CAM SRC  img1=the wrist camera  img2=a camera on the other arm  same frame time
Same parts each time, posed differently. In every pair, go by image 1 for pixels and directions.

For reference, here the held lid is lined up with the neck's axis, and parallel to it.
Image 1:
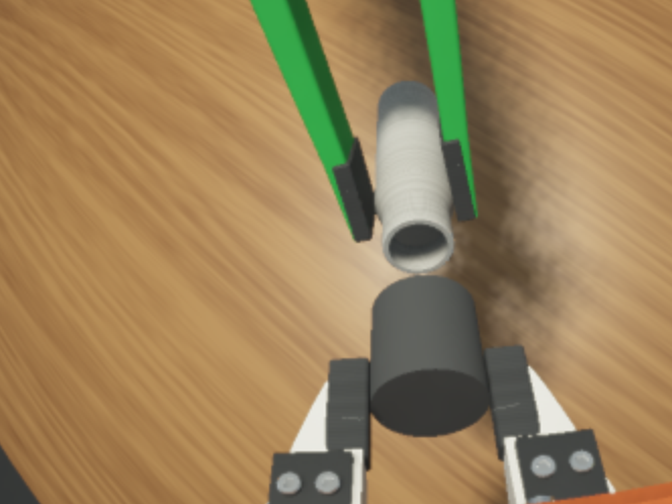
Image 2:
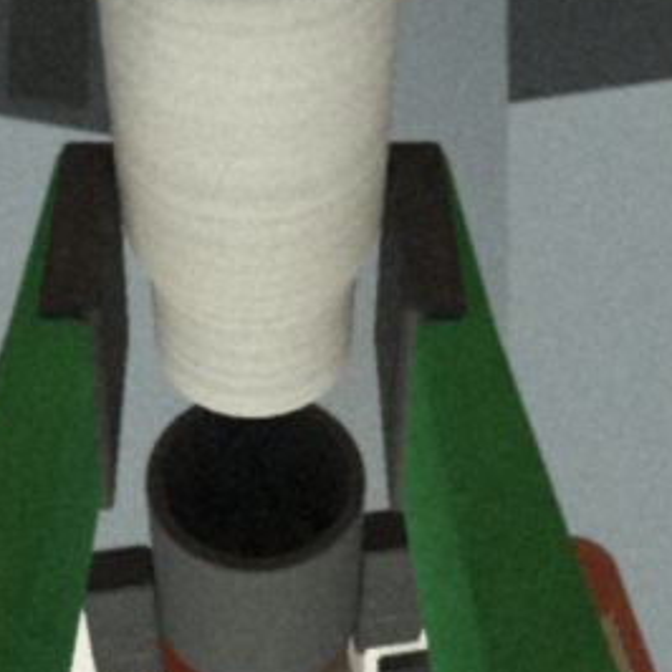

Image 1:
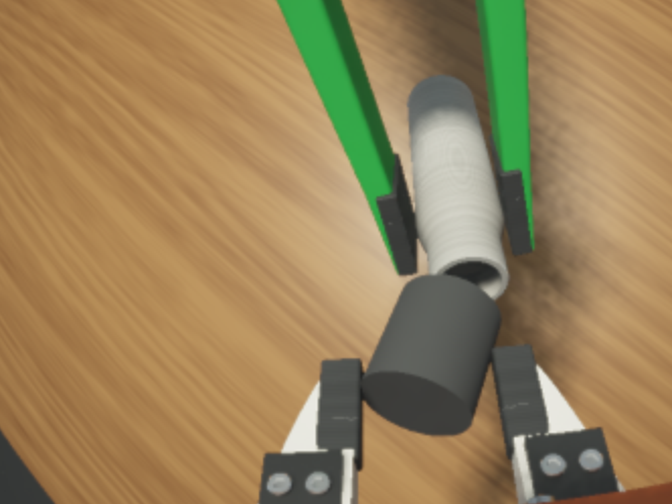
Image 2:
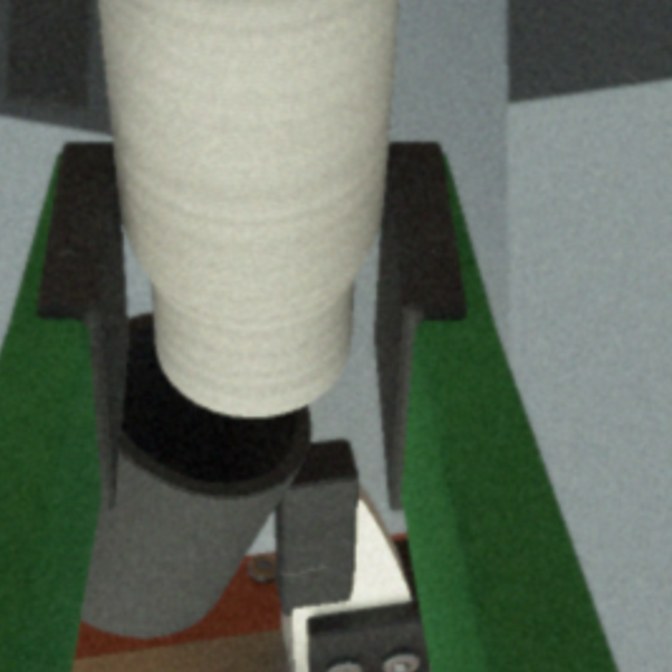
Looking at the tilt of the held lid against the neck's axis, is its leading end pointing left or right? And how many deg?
Right, 21°
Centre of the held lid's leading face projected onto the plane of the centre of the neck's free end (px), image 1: (447, 284)
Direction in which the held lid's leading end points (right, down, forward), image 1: [0.30, -0.70, 0.65]
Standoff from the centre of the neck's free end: 9.3 mm

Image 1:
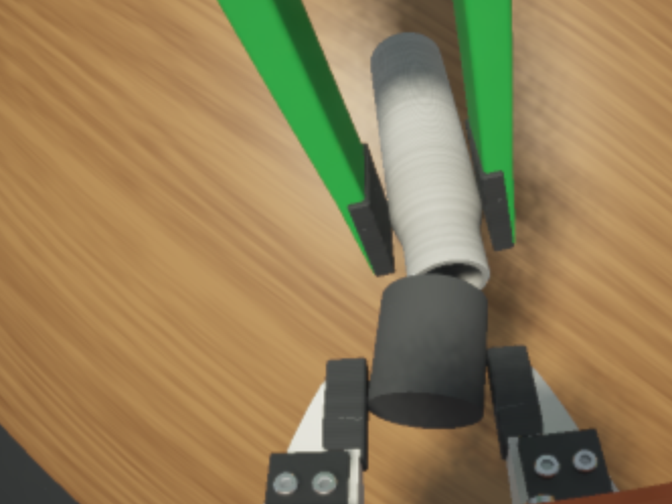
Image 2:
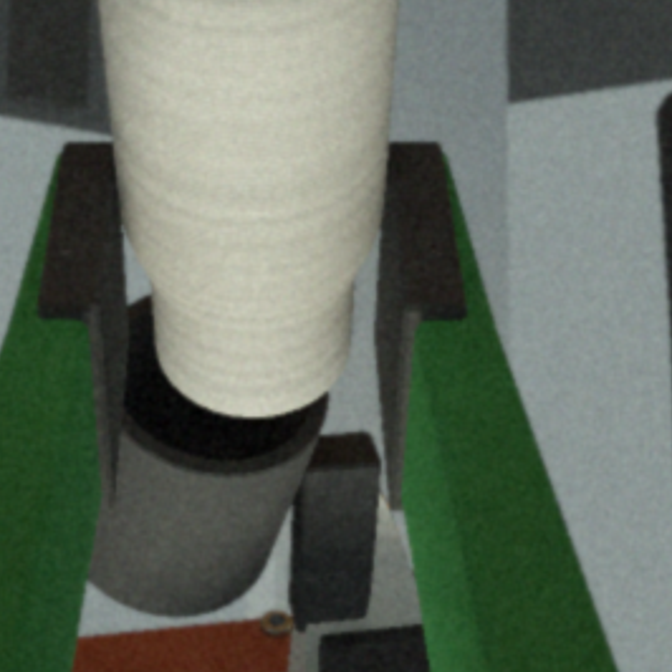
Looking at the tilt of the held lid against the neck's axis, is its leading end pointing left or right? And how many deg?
Right, 13°
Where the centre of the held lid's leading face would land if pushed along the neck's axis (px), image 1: (431, 284)
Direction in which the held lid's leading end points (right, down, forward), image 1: [0.09, -0.84, 0.53]
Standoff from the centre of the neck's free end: 5.4 mm
